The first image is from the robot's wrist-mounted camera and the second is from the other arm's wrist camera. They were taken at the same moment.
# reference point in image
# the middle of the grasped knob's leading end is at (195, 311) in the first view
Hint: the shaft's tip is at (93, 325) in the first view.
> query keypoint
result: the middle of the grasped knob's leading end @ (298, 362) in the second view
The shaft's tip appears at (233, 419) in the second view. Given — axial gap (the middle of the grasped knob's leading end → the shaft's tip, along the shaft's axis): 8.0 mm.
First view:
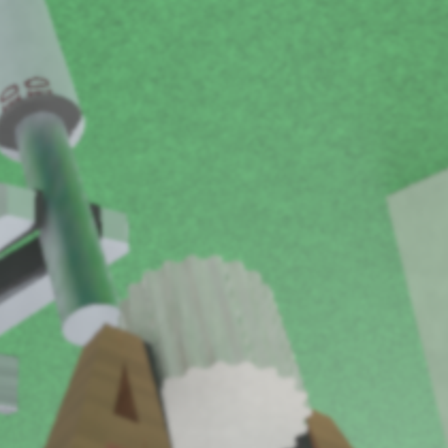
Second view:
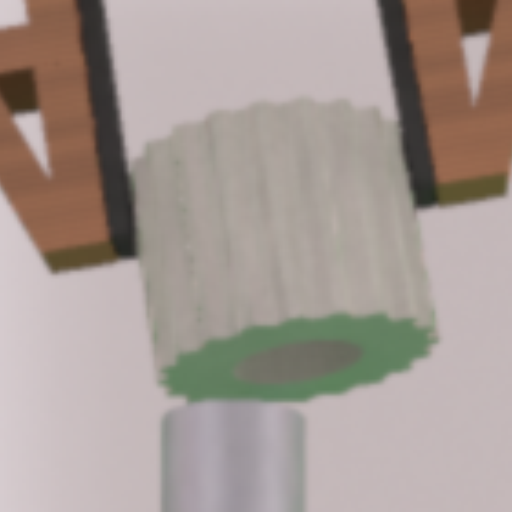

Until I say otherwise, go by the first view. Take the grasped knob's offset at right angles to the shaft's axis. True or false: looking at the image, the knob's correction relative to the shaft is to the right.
False

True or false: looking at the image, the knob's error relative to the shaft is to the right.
True

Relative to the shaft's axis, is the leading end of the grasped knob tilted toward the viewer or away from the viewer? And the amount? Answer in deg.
away, 6 degrees

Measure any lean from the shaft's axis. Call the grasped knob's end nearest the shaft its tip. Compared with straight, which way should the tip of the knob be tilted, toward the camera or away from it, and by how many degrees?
Toward the camera, 6°

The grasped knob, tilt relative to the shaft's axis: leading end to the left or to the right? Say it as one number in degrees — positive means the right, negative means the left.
6

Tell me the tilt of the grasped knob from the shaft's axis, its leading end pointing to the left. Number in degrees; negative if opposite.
-6

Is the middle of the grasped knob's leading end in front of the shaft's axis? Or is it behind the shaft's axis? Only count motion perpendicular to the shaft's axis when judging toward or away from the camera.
in front

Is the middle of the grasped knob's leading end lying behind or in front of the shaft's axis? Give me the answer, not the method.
in front
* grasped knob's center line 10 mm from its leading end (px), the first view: (213, 382)
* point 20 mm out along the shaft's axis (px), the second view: (234, 105)
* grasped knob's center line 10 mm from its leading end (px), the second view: (275, 222)
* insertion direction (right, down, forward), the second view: [0.00, 0.96, -0.29]
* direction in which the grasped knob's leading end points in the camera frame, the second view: [0.15, 0.94, -0.30]
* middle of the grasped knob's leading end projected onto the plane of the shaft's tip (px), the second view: (298, 479)
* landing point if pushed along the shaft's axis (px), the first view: (175, 259)
